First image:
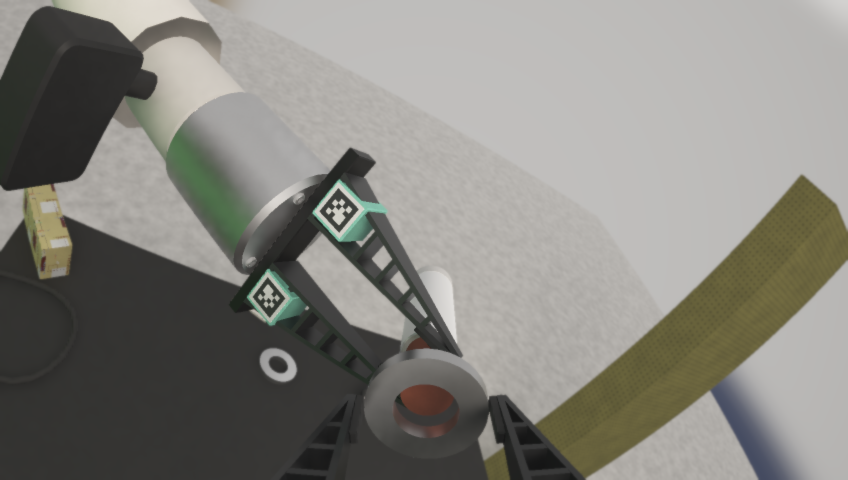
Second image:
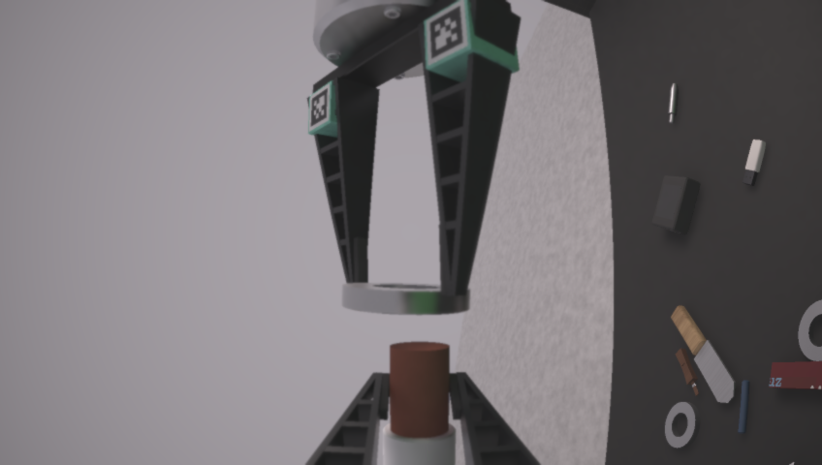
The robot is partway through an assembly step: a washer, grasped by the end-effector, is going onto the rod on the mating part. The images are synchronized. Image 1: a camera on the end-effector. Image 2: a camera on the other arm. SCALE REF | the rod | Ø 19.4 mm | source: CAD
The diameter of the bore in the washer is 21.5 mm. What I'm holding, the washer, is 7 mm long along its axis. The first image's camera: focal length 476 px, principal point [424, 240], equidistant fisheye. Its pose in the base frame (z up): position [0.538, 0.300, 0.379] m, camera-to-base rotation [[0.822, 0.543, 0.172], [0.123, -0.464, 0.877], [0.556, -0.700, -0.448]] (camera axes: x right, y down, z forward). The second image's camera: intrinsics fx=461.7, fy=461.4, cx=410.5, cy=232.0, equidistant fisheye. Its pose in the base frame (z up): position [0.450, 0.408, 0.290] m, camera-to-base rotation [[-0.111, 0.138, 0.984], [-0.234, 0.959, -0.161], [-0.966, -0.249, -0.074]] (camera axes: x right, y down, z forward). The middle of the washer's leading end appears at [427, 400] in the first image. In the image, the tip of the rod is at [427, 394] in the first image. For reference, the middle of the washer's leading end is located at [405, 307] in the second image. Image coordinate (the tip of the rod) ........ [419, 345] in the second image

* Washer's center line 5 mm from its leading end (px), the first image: [426, 409]
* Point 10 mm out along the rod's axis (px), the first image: [426, 409]
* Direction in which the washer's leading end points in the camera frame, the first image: [0.07, -0.26, 0.96]
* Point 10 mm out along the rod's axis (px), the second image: [419, 315]
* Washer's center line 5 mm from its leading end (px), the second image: [406, 291]
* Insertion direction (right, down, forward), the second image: [0.00, 1.00, -0.09]
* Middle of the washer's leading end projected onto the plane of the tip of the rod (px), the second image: [405, 347]
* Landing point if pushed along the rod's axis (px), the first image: [427, 380]
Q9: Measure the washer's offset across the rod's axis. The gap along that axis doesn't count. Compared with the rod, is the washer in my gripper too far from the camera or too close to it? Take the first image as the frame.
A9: It's too close to the camera.
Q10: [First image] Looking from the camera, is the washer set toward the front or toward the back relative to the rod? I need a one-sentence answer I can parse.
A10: It is set toward the front.
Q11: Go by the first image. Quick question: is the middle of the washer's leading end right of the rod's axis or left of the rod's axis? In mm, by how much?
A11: 0.0 mm
